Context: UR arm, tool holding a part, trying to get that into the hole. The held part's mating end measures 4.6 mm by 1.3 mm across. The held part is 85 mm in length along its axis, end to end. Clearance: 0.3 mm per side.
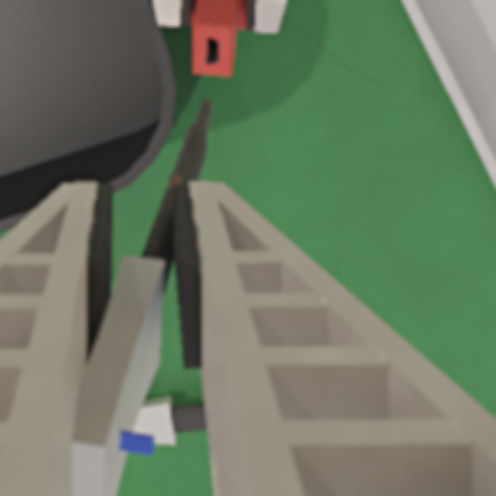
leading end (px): (206, 113)
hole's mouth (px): (212, 51)
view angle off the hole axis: 36°
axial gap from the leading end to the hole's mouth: 0.0110 m
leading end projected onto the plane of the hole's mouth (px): (212, 68)
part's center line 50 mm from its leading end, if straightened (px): (168, 416)

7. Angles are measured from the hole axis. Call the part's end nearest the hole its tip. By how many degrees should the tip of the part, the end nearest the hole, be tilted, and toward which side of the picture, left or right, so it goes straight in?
4° to the left

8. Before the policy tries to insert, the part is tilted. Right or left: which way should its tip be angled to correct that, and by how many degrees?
Left, 4 degrees

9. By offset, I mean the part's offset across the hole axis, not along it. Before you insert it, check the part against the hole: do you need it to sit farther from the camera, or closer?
Closer

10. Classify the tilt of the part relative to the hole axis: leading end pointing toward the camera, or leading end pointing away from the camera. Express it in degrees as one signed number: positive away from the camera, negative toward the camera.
20
